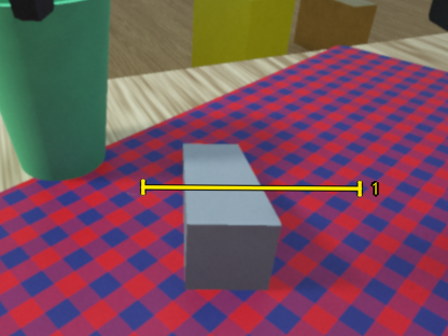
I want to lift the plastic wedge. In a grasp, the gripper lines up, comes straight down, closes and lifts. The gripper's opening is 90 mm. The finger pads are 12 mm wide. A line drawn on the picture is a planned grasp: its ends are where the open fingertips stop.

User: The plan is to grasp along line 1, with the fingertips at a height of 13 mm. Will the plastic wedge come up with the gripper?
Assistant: Yes.
